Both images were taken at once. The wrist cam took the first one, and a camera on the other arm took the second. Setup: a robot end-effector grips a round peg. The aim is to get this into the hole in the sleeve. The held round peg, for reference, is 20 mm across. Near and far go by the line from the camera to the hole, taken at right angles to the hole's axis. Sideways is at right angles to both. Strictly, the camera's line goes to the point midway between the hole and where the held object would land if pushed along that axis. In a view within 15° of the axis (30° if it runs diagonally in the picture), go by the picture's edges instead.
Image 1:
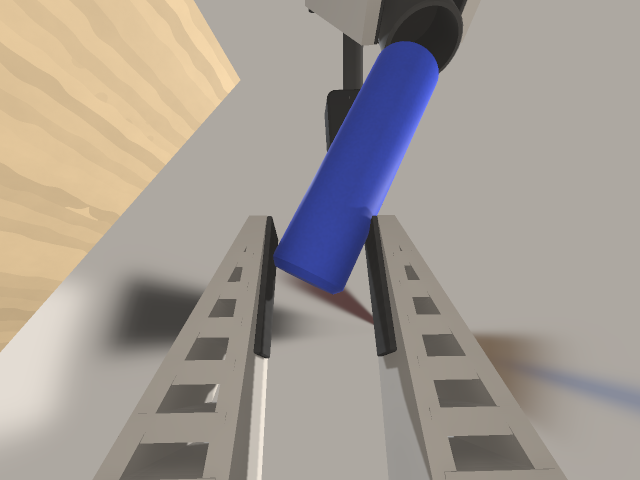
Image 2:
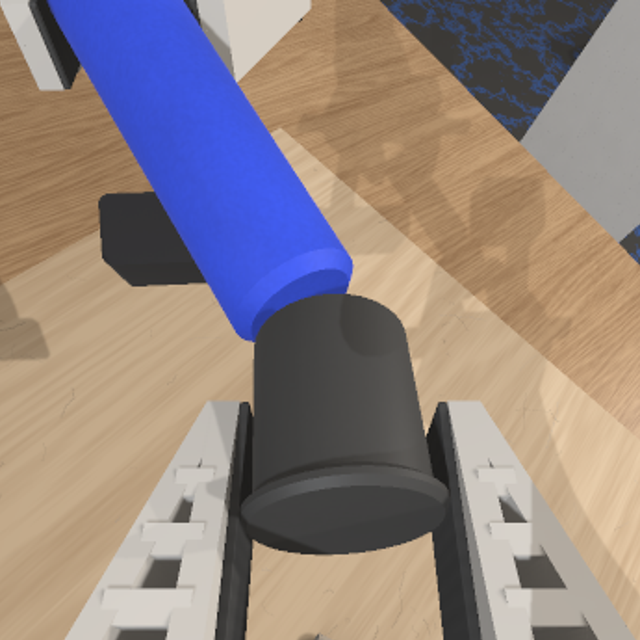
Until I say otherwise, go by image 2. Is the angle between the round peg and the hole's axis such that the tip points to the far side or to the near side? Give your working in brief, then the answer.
Tip at (300, 309)
50 mm back along its center line: (153, 68)
If it were straight, that would be at (291, 124)
The difference has a component of 84.2 px to the near side
At about 6.28 px/mm, that's 84.2 / 6.28 = 13.4 mm
Its tail end leans asin(13.4 / 50) = 16° that way, so its tip points to the far side
=> Far side
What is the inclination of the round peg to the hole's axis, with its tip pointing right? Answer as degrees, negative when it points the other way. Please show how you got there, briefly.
Tip at (300, 309)
50 mm back along its center line: (153, 68)
If it were straight, that would be at (291, 124)
The difference has a component of 119.9 px left
At about 5.49 px/mm, that's 119.9 / 5.49 = 21.8 mm
Its tail end leans asin(21.8 / 50) = 26° that way, so its tip points right
=> 26
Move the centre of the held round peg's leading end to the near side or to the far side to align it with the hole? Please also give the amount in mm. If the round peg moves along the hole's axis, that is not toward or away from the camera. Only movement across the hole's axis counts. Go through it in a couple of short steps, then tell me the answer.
Image 2: tip at (300, 309), hole at (330, 349)
Image 1: tip at (407, 70), hole at (422, 48)
Let g be the gap along the axis, d the offset away from image 2's camera, and s the offset to the right in image 2
s ≈ -4.0 mm
In image 2 it looks 6.2 mm out along the axis: 0.76 g - 0.65 d - 0.02 s = 6.2
In image 1 it looks -5.8 mm across the axis (right is positive): 0.67 d + 0.75 s = -5.8
Solving: g = 4.5 mm, d = -4.2 mm
=> Far side, 4.2 mm
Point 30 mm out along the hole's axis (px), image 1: (447, 109)
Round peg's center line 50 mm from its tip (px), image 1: (340, 207)
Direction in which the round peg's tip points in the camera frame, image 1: [0.43, -0.88, 0.20]
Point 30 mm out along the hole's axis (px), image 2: (319, 221)
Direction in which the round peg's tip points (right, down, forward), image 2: [0.50, 0.85, -0.18]
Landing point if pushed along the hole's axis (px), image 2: (302, 331)
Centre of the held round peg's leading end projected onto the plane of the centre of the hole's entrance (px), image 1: (404, 62)
